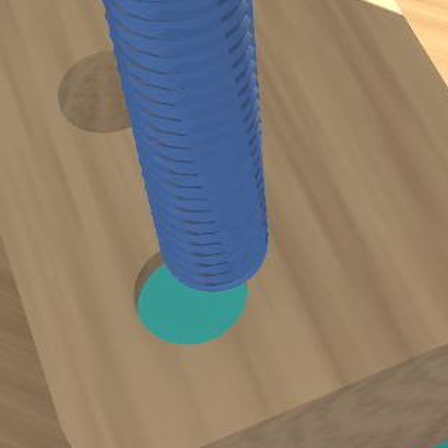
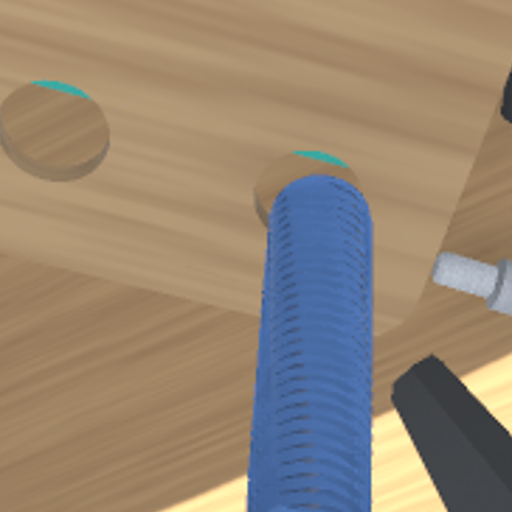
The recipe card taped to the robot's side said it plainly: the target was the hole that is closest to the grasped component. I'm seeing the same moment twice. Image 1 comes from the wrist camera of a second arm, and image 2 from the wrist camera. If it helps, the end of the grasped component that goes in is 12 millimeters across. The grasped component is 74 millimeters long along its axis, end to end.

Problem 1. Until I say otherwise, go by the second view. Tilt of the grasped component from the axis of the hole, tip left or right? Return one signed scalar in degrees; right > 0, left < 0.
1
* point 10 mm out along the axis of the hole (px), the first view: (181, 250)
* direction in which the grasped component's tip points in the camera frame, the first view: [0.02, 0.59, 0.81]
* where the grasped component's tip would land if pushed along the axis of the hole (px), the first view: (221, 283)
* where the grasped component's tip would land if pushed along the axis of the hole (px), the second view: (321, 174)
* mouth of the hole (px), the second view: (308, 199)
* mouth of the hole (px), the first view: (190, 291)
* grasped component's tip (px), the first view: (215, 245)
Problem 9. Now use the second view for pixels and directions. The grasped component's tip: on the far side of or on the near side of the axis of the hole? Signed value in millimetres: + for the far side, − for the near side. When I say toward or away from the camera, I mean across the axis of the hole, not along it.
-3
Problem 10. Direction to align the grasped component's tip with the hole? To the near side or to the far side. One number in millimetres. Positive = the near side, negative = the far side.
-3
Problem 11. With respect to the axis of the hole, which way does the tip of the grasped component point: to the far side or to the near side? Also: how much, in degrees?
1° to the far side
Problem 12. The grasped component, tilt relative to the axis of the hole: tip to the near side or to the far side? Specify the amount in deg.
1° to the far side
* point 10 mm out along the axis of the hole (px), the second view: (307, 244)
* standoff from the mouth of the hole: 10 mm
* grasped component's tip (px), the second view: (320, 218)
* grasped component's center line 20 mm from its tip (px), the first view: (199, 141)
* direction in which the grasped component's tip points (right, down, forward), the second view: [0.01, -0.69, 0.72]
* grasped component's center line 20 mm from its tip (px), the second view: (316, 316)
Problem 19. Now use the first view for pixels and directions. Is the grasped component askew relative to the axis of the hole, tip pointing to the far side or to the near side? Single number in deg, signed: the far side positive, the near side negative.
-1
